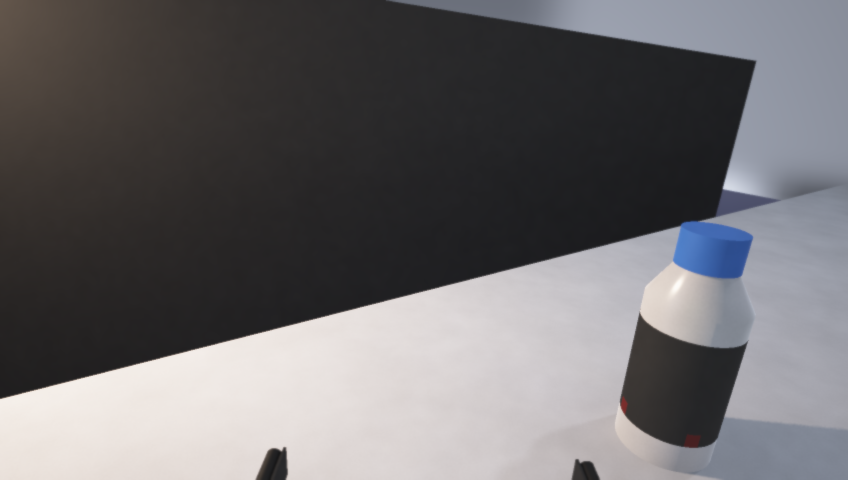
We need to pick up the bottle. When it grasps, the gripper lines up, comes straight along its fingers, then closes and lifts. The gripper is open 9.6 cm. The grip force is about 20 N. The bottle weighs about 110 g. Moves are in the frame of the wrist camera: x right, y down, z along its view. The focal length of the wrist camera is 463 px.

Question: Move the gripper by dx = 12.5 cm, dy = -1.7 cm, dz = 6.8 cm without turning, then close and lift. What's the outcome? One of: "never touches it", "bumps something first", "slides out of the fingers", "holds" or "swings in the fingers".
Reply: holds

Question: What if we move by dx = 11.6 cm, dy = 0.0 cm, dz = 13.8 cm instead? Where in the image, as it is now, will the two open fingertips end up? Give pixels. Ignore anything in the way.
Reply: (534, 356) and (684, 363)

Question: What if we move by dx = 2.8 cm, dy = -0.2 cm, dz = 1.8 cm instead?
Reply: (376, 431) and (632, 442)
